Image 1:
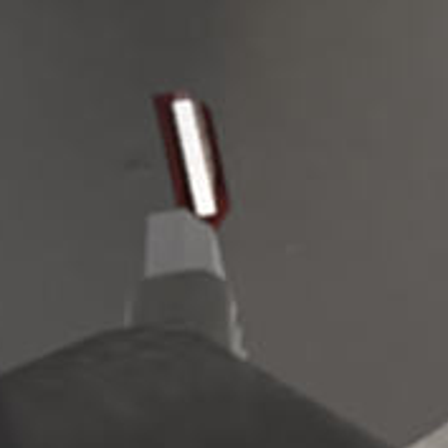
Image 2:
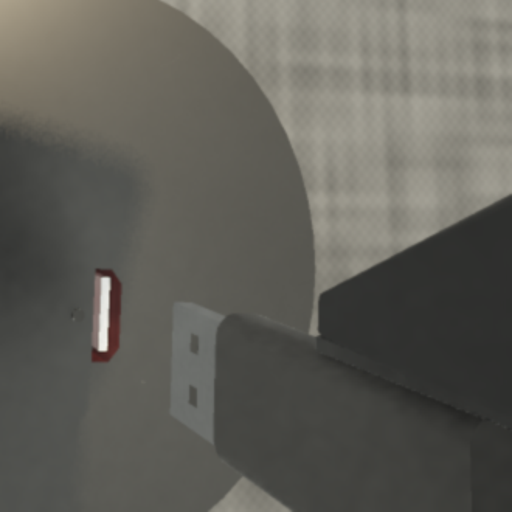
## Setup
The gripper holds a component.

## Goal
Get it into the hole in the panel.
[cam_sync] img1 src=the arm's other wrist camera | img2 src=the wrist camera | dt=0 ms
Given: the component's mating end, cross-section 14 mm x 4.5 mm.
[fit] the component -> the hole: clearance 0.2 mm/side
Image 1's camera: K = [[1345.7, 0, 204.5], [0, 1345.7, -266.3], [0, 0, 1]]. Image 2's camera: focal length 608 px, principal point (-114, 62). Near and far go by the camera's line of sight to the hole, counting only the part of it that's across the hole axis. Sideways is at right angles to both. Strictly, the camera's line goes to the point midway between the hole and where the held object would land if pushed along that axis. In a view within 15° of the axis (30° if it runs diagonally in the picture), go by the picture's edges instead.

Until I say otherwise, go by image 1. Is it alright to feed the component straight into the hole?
Yes. It's lined up and straight, so slide it straight in.
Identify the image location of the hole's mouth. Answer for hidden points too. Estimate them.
(194, 163)
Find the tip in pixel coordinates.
(196, 288)
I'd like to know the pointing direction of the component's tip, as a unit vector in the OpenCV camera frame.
[0.00, -0.23, 0.97]
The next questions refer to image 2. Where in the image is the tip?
(185, 356)
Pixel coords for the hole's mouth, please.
(107, 315)
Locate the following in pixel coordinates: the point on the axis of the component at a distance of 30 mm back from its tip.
(436, 492)
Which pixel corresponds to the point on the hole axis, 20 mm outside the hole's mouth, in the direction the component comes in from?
(197, 363)
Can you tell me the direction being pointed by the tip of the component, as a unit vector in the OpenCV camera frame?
[-0.22, 0.09, 0.97]
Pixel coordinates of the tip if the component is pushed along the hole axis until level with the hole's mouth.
(107, 315)
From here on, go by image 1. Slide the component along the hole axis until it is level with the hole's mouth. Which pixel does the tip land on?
(195, 162)
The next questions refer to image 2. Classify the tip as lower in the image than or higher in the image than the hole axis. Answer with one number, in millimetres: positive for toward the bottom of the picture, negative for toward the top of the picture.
-0.1
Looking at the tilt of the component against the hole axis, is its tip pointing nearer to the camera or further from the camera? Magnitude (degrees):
0°
